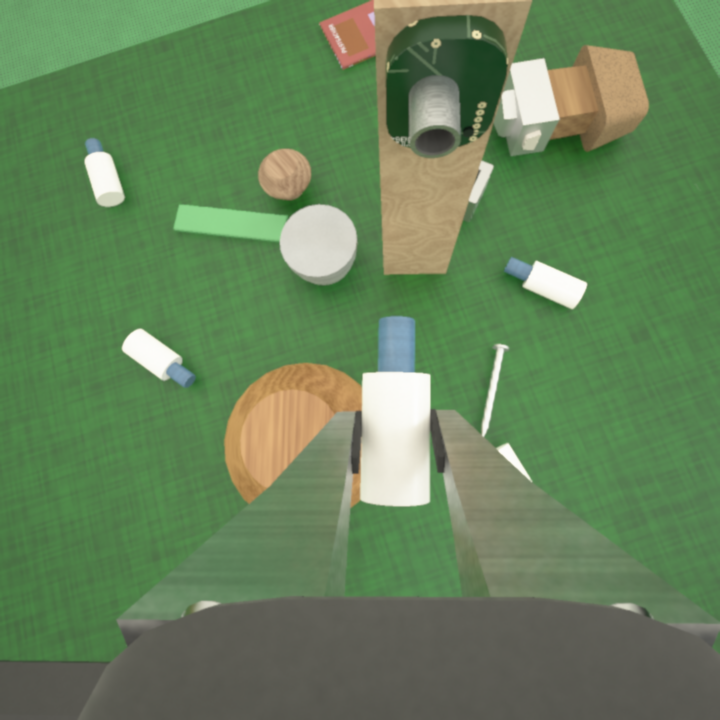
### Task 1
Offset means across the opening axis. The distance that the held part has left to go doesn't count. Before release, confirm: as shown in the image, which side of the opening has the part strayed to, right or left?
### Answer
Left
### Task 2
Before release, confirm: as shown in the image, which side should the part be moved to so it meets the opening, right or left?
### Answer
Right
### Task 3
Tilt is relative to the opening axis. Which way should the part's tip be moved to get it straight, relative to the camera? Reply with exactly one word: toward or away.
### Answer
away
